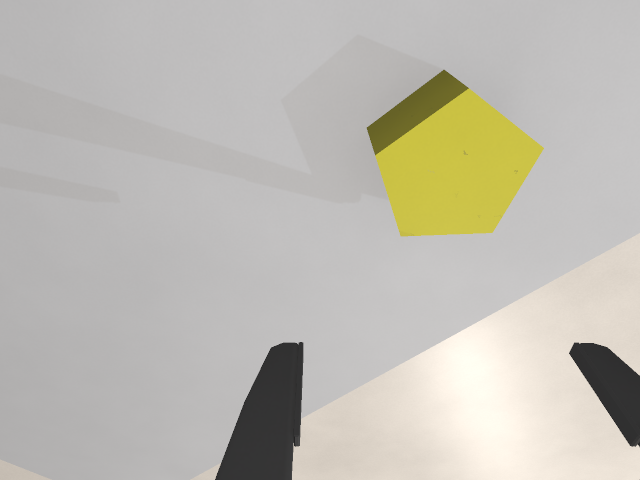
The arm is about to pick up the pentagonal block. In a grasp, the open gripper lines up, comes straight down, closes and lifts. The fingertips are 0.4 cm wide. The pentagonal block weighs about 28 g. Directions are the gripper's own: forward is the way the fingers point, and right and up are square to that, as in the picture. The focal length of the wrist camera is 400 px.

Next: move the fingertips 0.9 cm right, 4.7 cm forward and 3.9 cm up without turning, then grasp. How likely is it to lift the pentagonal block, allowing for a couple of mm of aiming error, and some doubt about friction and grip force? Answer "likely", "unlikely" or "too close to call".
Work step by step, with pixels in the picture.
Open fingertips: (334, 143) and (563, 144)
Their height above the table: 0.7 cm
Way in: clear.
The fingers overlap it by 1.7 cm from their tips.
Width at the pads: 4.3 cm
Once gripped, the pads press on it about 20° from head-on.
Weight: about 28 g
Center of mass: (444, 160), 0.4 cm horizontally from the middle of where it's gripped
The pads can hold that.
Answer: likely
